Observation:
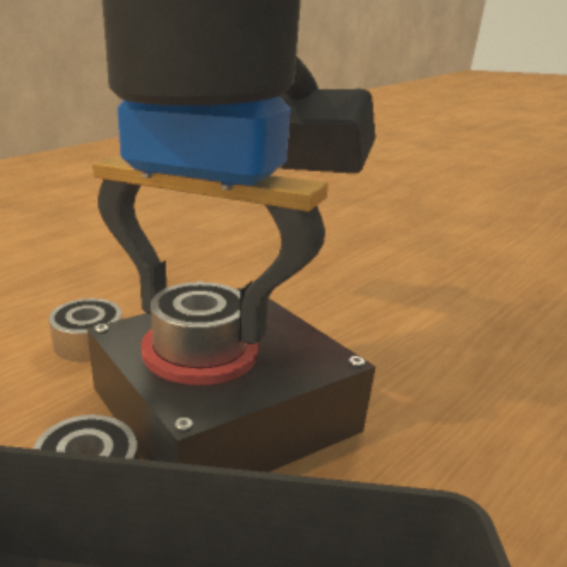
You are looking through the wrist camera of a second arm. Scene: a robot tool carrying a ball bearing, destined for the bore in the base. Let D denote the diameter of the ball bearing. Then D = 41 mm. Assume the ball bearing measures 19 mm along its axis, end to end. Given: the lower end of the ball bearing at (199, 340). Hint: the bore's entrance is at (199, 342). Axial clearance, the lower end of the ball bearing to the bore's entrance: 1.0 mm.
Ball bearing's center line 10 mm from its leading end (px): (199, 320)
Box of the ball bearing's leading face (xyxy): [152, 318, 246, 366]
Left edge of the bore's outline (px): (152, 342)
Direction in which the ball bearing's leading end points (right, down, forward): [0.03, 0.86, 0.50]
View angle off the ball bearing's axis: 59°
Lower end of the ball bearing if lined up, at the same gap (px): (199, 340)
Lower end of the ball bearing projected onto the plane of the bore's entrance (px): (199, 342)
